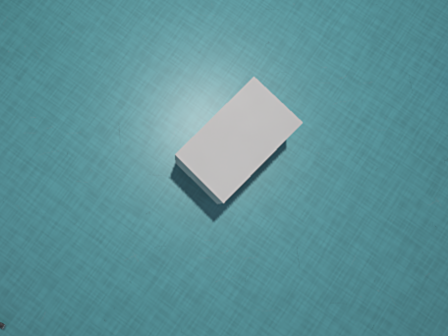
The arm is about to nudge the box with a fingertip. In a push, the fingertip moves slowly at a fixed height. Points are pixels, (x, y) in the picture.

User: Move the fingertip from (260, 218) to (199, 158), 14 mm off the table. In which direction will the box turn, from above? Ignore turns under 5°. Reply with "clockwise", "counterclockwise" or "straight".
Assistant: clockwise
